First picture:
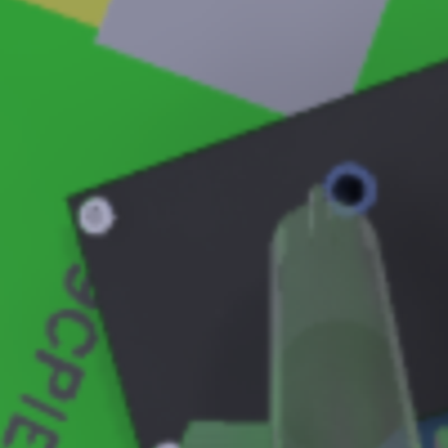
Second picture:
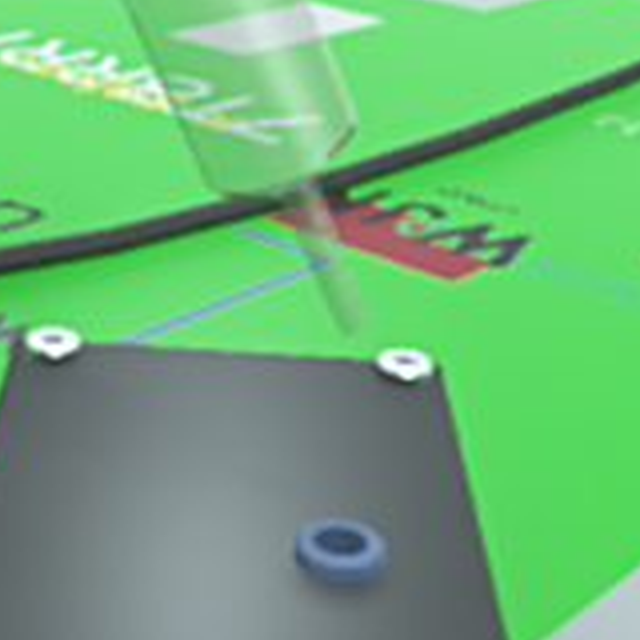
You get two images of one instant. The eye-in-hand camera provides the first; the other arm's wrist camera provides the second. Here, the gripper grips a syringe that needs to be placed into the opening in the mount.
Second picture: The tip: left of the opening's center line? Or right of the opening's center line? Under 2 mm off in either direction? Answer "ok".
ok

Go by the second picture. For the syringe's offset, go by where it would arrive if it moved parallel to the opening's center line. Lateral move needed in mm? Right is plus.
1 mm

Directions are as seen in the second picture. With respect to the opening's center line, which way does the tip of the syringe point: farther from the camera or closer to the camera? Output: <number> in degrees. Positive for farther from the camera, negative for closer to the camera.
8

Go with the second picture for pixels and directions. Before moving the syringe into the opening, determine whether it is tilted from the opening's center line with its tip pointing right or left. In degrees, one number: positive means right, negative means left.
26

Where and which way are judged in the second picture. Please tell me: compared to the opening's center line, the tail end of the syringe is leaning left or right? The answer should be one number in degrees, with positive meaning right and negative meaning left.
-26
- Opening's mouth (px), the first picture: (348, 190)
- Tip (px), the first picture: (319, 195)
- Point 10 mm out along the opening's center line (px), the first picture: (337, 189)
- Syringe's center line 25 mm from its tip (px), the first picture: (327, 272)
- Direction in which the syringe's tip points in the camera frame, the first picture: [0.00, -0.30, 0.95]
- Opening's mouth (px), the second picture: (340, 541)
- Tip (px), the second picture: (355, 327)
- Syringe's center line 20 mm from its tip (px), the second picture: (274, 137)
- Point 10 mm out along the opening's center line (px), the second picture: (350, 451)
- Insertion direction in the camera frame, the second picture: [-0.04, 0.87, 0.48]
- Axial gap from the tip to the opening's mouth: 23 mm
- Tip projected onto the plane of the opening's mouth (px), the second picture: (332, 536)
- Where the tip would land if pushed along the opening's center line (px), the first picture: (345, 196)

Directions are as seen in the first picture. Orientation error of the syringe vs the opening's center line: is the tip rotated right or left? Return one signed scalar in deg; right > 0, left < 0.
-13
